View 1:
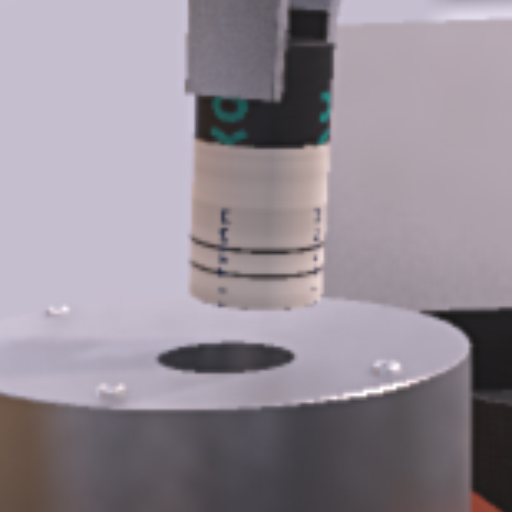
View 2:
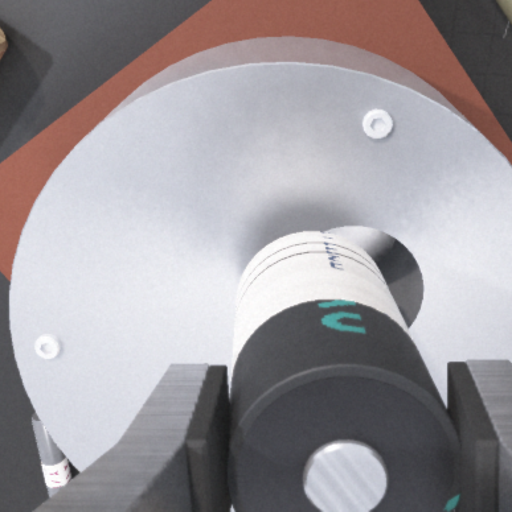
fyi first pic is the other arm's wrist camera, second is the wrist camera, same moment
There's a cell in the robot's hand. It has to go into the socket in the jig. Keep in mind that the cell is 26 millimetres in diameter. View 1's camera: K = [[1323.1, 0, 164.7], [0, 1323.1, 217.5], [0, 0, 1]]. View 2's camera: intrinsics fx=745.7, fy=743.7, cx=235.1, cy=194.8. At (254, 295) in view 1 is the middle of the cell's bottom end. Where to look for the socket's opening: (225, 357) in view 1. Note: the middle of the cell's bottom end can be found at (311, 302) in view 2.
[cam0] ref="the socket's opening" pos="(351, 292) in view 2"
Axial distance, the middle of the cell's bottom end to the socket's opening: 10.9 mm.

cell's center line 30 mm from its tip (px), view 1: (261, 143)
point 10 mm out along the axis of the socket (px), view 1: (224, 306)
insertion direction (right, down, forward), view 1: [0.03, 0.99, 0.12]
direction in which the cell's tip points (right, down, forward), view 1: [-0.03, 0.98, 0.19]
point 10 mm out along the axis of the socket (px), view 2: (356, 317)
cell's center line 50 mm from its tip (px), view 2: (344, 475)
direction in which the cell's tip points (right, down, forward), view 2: [0.03, -0.24, 0.97]
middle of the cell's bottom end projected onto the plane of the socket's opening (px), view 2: (309, 275)
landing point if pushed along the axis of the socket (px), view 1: (255, 349)
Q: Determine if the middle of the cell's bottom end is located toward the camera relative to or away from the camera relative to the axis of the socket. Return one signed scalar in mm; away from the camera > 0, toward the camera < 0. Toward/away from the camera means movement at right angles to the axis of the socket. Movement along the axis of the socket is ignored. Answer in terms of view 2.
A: -4.3
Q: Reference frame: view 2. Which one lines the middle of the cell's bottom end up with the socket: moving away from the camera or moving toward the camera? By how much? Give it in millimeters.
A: away, 4.3 mm
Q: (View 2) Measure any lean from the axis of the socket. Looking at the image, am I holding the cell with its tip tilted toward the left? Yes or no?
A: Yes
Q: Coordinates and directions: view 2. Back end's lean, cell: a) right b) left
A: a
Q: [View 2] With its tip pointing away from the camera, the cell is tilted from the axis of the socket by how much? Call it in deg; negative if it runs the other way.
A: 4.6
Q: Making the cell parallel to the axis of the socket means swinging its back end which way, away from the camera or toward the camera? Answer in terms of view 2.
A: away
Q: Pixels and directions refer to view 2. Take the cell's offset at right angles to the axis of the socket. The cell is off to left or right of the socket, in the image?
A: Left
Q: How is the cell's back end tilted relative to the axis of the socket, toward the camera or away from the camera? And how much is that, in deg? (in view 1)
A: toward, 4.1°
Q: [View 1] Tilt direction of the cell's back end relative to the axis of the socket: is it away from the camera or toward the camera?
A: toward
